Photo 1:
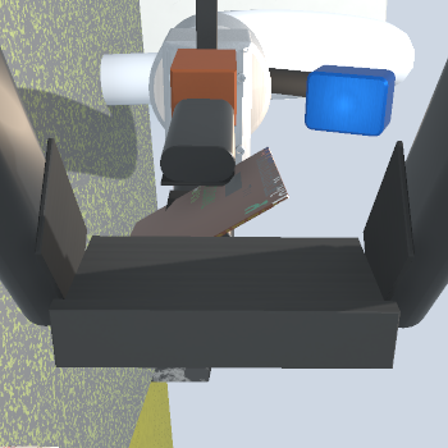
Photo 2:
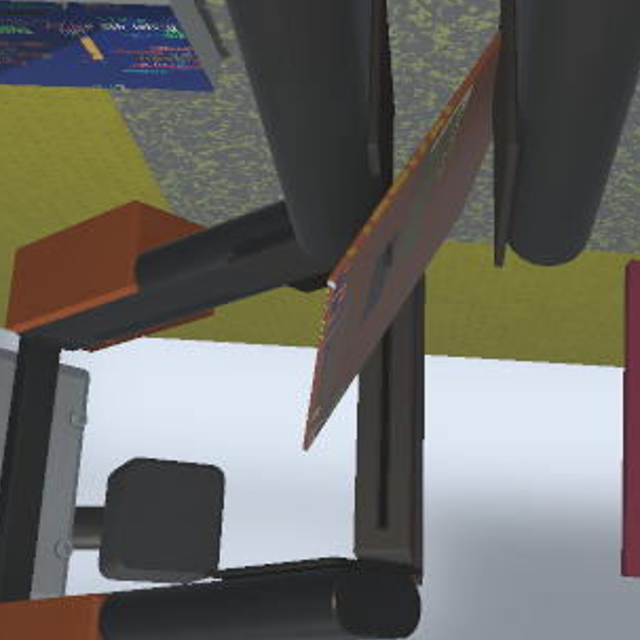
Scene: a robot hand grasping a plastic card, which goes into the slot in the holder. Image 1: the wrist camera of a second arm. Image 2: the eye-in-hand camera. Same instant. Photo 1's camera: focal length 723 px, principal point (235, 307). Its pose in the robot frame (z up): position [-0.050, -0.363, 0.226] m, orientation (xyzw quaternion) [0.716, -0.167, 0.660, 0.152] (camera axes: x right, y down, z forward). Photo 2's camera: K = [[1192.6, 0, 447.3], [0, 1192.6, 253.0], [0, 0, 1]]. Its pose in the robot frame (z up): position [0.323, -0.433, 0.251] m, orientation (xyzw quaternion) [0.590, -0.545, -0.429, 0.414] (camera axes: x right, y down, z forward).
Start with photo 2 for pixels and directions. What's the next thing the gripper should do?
Tilt the plastic card's back end 8 degrees to the left, pivoting on its tip. Twist it 30 degrees anticlockwise, as seen from its back end. Shift the plastic card 1 mm to the left and 8 mm toward the viewer. Then push it straight in.

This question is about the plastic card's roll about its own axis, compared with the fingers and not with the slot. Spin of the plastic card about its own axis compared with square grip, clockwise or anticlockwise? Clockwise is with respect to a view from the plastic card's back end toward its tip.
clockwise
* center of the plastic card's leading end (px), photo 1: (190, 251)
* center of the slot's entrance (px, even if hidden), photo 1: (225, 255)
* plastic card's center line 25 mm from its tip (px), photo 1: (194, 226)
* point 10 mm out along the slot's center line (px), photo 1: (225, 238)
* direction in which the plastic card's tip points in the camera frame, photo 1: [0.01, 0.34, -0.94]
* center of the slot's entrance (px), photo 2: (385, 373)
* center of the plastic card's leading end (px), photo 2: (386, 325)
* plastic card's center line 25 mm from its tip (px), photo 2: (401, 277)
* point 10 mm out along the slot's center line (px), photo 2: (382, 357)
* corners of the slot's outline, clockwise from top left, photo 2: (384, 239), (391, 239), (386, 520), (378, 520)
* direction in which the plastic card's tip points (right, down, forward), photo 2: [-0.14, 0.36, 0.92]
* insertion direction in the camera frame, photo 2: [0.00, 0.37, 0.93]
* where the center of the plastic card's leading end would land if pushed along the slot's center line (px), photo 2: (386, 329)
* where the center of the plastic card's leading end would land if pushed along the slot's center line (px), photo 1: (190, 255)
